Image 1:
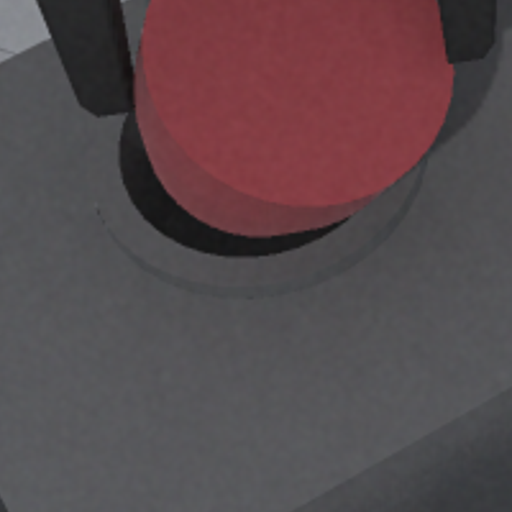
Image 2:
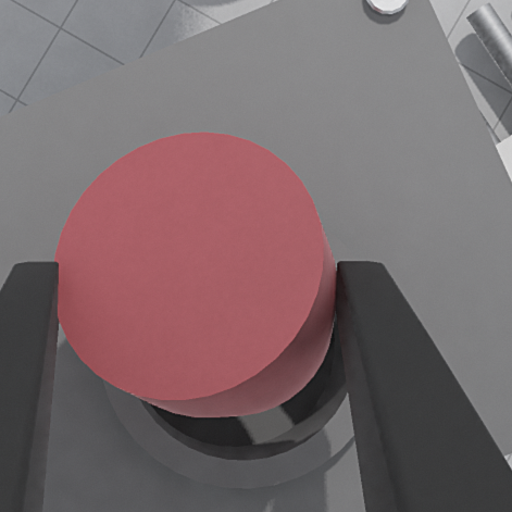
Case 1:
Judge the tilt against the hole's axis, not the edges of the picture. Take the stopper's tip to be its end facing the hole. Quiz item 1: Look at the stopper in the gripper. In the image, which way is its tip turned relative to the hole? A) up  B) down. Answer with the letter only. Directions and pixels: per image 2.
B

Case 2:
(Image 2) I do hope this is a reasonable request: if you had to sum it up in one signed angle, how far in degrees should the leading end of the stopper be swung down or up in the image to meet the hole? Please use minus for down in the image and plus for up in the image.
+16°

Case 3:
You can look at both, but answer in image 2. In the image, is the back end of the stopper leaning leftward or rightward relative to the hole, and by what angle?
Leftward, 18°

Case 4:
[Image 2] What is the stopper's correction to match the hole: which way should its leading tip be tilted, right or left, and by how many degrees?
Left, 18 degrees

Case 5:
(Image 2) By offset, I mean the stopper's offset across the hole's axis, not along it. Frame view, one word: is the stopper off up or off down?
up
